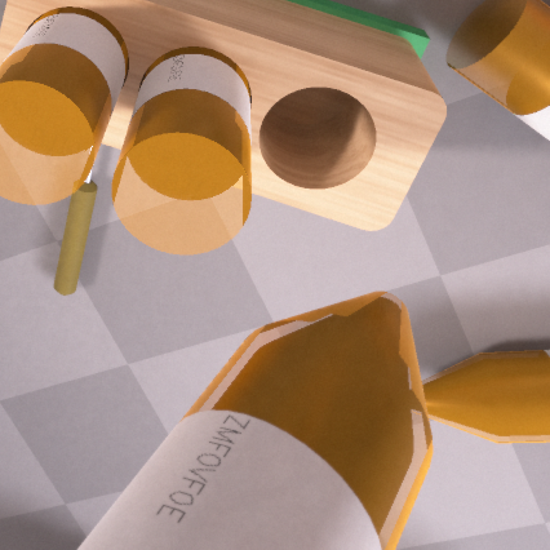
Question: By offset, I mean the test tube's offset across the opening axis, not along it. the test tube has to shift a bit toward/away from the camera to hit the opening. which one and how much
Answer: away, 6.0 mm

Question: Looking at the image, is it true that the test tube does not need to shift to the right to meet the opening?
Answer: Yes

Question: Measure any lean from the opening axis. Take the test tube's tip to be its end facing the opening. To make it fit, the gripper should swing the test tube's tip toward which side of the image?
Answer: Left
